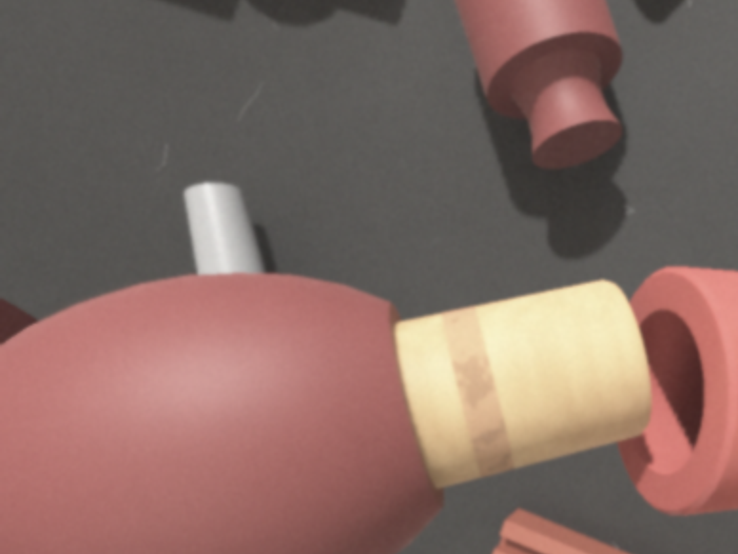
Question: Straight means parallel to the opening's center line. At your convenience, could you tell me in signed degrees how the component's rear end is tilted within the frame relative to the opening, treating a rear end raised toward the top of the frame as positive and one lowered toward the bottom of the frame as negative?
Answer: -13°
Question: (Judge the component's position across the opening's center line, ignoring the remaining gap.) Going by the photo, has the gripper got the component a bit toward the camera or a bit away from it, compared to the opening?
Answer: A bit away from the camera, 2 mm.
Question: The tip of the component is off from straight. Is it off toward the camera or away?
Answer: toward
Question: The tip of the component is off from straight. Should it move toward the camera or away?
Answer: away
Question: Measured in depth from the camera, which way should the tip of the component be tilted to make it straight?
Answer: Away from the camera
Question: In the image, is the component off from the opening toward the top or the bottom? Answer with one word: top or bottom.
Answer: top
